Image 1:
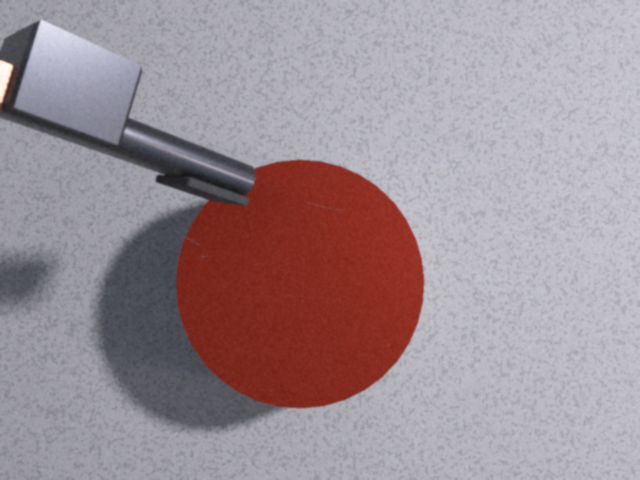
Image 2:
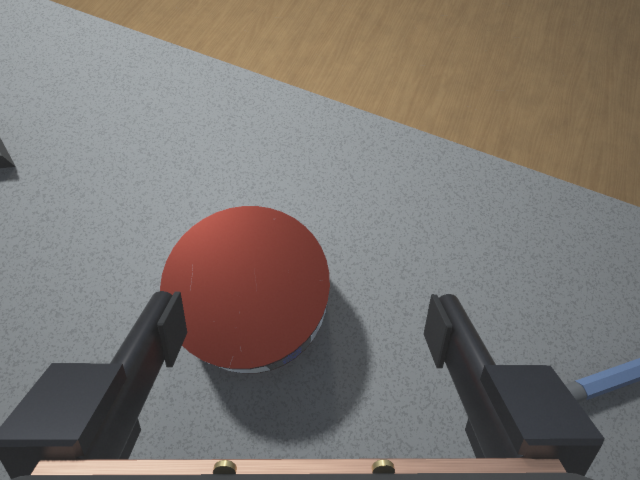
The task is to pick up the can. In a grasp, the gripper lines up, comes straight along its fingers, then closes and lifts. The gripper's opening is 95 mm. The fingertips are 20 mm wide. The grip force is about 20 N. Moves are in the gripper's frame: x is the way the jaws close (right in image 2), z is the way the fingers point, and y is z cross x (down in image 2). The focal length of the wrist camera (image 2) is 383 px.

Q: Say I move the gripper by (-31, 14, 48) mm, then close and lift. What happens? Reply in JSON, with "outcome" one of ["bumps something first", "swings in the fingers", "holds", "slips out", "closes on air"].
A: {"outcome": "holds"}
